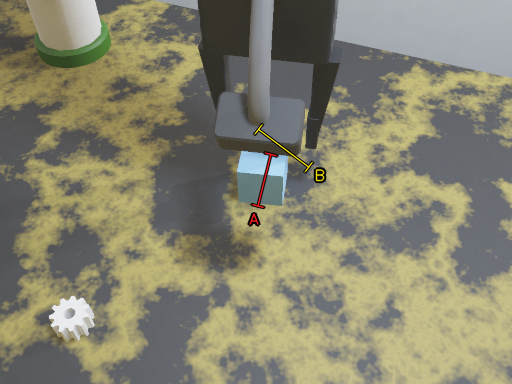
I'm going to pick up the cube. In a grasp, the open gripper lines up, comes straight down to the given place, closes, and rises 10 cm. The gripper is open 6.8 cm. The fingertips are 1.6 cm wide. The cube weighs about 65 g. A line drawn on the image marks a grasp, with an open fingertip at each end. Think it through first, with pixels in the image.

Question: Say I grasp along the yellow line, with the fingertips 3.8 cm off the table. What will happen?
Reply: Open fingertips: [258, 129] and [308, 167]
Way in: clear.
The fingers overlap it by 0.4 cm from their tips.
They meet a corner or a slope.
That's too steep for friction to hold.
Answer: It slips out as the fingers close.
